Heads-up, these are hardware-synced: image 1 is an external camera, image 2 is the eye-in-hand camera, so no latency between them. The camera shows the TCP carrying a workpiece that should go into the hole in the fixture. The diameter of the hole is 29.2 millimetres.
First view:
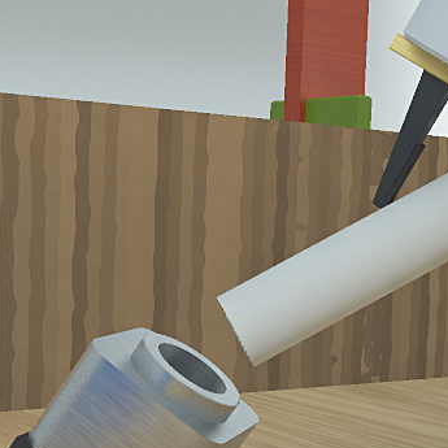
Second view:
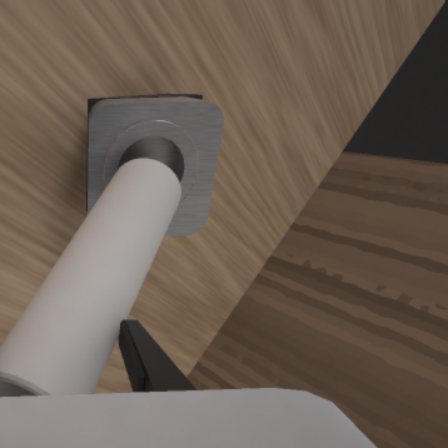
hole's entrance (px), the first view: [192, 368]
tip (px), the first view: [235, 332]
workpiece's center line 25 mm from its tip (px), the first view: [296, 298]
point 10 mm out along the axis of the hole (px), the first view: [208, 346]
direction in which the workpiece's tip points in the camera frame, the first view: [-0.88, 0.48, -0.07]
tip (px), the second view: [145, 190]
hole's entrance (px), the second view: [150, 171]
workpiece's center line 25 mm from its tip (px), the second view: [125, 227]
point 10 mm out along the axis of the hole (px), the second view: [153, 176]
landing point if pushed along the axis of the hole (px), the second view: [140, 179]
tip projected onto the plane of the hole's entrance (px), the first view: [205, 374]
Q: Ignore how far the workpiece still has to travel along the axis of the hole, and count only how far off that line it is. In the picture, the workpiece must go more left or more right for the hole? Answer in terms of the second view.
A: More right
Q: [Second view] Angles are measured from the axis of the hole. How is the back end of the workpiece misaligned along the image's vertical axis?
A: Tilted down
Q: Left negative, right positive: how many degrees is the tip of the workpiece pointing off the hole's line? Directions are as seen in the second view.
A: 22°
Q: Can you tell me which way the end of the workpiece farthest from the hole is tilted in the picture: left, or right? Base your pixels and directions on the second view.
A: Left
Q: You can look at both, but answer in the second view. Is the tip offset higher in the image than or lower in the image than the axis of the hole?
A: lower
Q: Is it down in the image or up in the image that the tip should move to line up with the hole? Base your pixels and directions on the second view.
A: up
